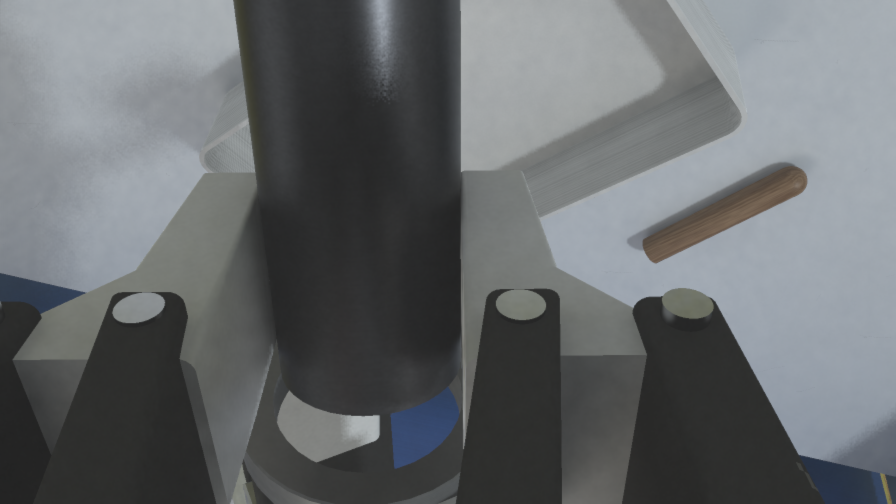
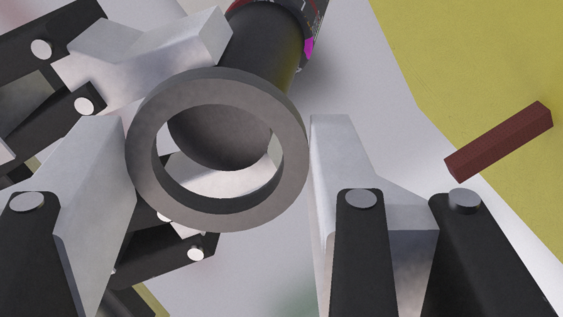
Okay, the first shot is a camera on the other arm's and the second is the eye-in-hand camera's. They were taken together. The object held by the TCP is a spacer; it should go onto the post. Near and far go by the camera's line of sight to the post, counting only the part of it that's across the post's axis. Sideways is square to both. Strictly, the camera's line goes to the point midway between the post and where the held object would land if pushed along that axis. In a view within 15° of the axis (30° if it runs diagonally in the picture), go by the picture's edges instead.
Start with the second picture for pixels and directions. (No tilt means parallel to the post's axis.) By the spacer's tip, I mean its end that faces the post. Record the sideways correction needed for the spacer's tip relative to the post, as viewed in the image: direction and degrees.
Right, 9°
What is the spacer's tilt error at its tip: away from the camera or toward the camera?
The tip is off by 8° away from the camera.
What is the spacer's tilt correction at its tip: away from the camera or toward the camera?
The tip needs 8° toward the camera.
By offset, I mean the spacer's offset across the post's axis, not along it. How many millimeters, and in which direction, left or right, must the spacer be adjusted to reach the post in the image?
2.5 mm, left
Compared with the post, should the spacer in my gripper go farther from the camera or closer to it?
It should go farther from the camera.
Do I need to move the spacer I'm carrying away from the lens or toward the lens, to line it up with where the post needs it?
I need to move it away from the lens.
